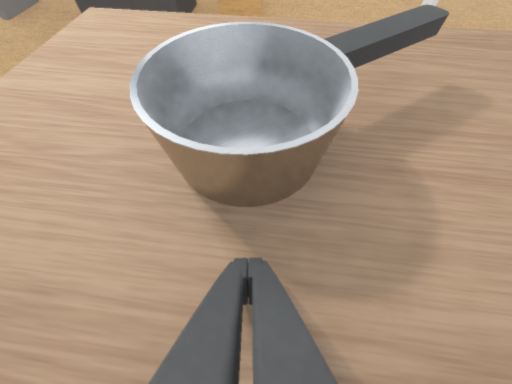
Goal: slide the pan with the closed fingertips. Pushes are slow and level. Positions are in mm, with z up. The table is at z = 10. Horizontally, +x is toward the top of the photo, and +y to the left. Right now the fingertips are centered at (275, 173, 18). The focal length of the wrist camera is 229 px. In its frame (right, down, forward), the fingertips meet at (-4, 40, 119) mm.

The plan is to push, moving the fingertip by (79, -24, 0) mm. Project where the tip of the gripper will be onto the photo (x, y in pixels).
(284, 155)

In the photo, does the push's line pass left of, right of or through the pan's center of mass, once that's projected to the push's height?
Right of it

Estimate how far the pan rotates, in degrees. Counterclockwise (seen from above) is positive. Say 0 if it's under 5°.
13

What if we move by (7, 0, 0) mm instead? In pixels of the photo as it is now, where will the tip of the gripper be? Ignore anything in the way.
(248, 256)

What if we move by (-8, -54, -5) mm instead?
(352, 288)
